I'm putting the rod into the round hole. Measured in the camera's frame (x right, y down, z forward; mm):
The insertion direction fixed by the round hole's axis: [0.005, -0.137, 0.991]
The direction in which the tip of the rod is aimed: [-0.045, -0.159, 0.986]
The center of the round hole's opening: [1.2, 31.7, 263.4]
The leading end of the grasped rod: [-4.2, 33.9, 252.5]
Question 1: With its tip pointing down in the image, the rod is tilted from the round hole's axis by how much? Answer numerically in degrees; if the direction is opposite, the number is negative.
-1
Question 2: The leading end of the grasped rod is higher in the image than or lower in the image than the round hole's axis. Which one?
Lower
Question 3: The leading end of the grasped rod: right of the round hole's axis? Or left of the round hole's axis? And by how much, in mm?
Left, 5.4 mm
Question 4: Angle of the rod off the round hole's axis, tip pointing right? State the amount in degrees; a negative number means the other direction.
-3
